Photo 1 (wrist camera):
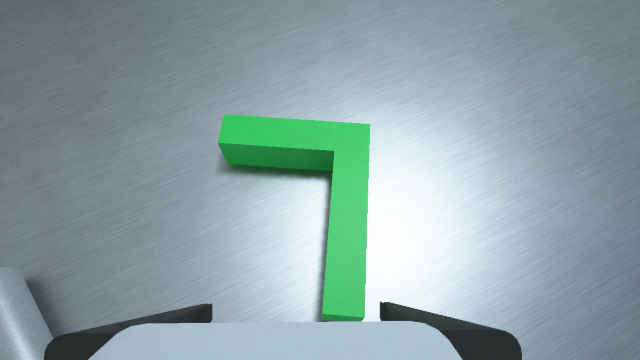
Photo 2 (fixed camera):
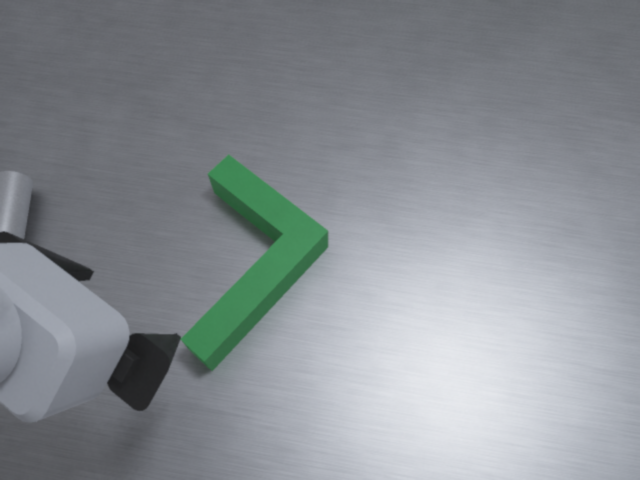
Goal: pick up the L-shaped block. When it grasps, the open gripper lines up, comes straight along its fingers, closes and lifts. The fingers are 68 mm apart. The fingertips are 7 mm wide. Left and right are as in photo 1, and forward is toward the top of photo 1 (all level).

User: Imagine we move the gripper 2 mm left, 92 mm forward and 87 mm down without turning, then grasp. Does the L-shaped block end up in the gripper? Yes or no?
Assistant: No

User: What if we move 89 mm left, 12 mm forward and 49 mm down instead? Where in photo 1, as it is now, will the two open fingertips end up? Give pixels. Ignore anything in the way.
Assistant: [73, 299] and [199, 298]

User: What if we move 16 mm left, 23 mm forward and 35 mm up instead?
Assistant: [148, 229] and [341, 227]

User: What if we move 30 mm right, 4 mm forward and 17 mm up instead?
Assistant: [282, 294] and [464, 292]

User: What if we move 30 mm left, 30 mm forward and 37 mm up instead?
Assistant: [112, 208] and [303, 206]
